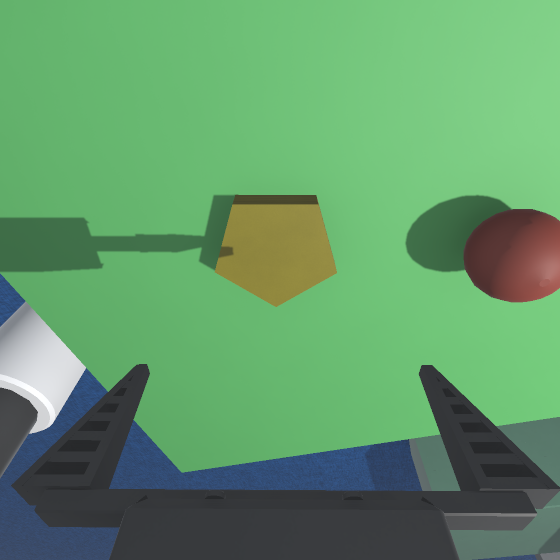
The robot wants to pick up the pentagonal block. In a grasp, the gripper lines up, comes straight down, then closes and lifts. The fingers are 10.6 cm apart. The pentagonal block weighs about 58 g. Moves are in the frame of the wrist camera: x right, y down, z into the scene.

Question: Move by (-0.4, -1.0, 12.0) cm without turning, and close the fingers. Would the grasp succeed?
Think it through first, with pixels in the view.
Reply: Open fingertips: (205, 313) and (348, 313)
Their height above the table: 1.0 cm
Way in: clear.
Between the pads: nothing. They close 0.8 cm to the side of it.
Answer: No

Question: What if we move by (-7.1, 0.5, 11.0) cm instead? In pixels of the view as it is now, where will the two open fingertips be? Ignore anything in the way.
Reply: (106, 336) and (256, 336)

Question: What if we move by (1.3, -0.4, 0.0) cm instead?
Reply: (181, 358) and (452, 359)

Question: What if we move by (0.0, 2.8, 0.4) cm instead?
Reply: (151, 436) and (416, 437)

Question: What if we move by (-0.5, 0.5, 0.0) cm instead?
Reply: (135, 382) and (407, 383)
